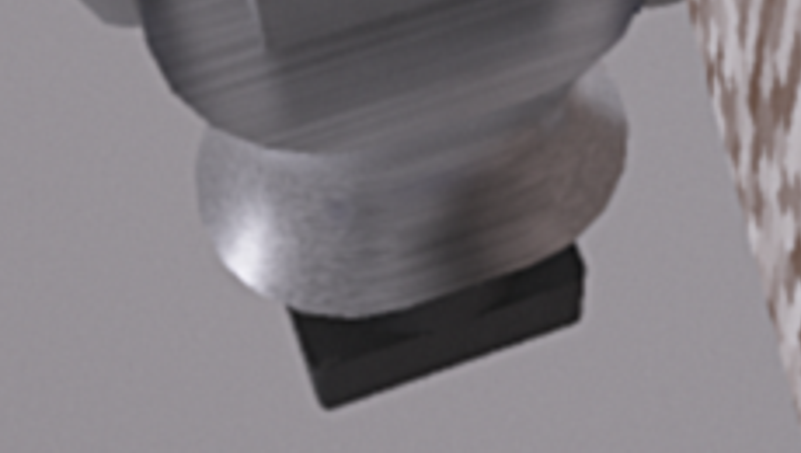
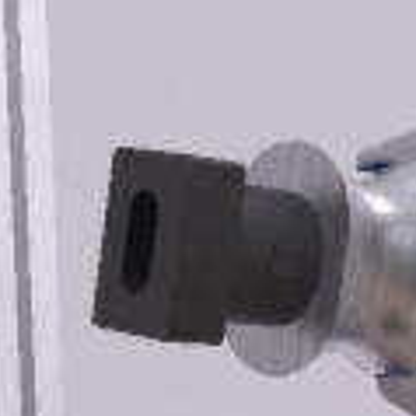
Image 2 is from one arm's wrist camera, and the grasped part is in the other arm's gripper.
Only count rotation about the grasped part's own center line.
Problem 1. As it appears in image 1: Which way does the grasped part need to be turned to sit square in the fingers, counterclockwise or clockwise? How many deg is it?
18 degrees clockwise
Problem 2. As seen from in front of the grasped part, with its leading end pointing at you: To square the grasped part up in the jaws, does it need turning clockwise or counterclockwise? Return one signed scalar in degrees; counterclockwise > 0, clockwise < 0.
18
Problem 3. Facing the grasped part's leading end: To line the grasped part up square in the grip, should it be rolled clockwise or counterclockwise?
Counterclockwise
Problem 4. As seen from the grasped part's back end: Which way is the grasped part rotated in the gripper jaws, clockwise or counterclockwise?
Counterclockwise
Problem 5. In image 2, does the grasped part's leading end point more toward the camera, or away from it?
Toward
